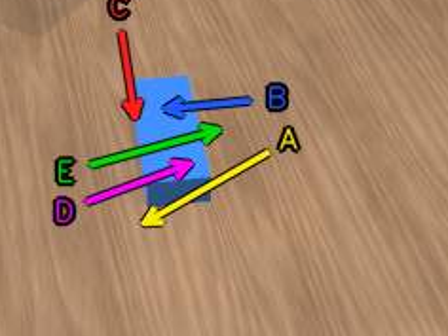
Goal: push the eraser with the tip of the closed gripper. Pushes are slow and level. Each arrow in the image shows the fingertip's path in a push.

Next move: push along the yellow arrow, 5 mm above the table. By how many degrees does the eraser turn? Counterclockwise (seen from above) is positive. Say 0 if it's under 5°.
-38
